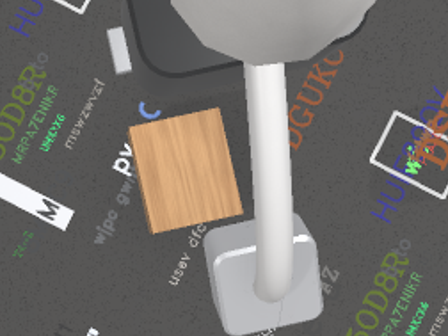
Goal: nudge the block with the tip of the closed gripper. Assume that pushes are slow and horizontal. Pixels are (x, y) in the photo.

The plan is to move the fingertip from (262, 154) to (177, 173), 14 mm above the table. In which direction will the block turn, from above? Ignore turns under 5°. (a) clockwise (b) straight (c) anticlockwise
b
